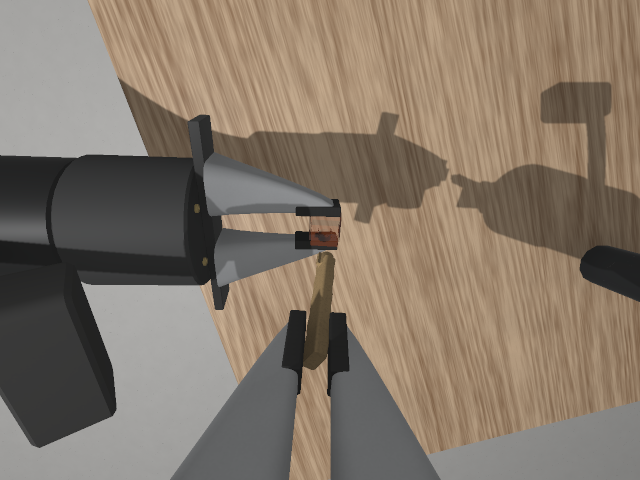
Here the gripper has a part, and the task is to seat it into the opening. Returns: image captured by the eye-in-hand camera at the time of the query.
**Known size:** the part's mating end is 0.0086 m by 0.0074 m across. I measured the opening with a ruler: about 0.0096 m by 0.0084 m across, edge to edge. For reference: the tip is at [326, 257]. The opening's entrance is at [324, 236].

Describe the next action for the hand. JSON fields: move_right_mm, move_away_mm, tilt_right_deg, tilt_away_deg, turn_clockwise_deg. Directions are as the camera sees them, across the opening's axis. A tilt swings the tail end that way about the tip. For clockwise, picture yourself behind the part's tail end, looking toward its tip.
{"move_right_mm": -1.3, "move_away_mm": 0.7, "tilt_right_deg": 3, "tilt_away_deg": -4, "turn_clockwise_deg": -28}

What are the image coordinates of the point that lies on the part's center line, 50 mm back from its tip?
[317, 333]

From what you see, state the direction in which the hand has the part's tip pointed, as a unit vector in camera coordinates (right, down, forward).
[0.09, -0.55, 0.83]

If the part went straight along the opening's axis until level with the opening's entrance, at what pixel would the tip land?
[326, 235]

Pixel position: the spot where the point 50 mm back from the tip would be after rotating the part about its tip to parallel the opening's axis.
[325, 327]
